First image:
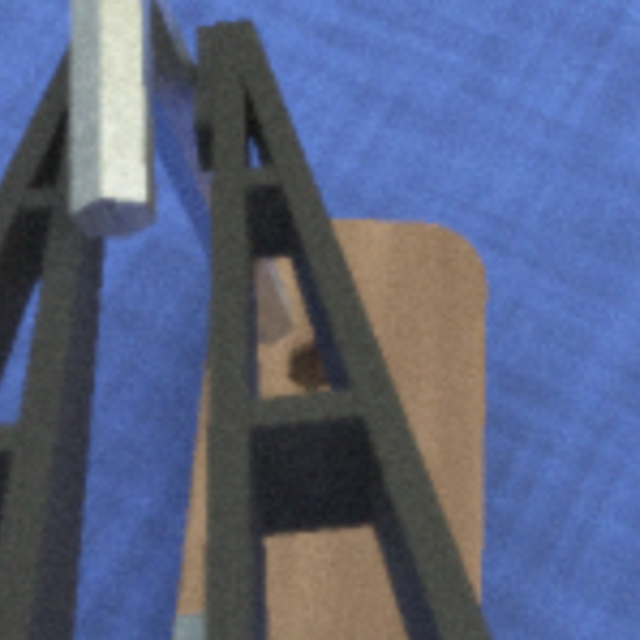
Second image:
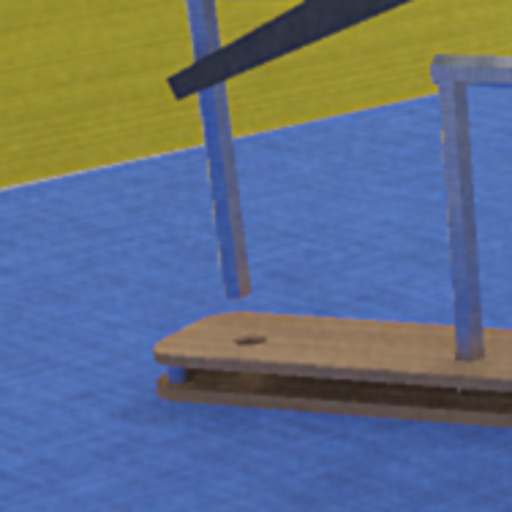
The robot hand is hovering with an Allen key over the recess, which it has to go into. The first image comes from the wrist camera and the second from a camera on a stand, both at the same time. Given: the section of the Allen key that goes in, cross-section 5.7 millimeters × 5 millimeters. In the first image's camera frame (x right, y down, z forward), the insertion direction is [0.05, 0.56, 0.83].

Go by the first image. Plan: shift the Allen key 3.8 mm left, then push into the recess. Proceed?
No. That move goes the wrong way. Swing the Allen key's top 6 degrees right, pivoting on its tip. Twist it 9 degrees clockwise, as seen from its top. Shift the Allen key 3.8 mm right. Then slide it straight in.
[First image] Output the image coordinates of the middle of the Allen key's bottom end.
(269, 322)
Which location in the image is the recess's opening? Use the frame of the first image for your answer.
(312, 362)
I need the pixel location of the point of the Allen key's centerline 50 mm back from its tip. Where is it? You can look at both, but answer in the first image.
(145, 42)
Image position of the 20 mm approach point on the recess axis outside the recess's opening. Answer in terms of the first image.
(300, 274)
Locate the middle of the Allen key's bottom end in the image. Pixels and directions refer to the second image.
(237, 294)
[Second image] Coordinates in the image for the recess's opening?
(250, 340)
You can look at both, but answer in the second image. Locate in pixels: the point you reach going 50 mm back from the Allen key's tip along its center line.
(205, 39)
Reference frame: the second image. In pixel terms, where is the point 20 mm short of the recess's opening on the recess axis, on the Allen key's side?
(241, 238)
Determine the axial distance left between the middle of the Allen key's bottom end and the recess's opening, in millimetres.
10.1 mm
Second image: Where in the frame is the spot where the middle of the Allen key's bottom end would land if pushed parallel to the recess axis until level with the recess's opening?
(242, 345)
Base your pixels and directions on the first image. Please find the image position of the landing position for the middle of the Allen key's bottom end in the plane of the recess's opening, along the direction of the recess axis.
(276, 364)
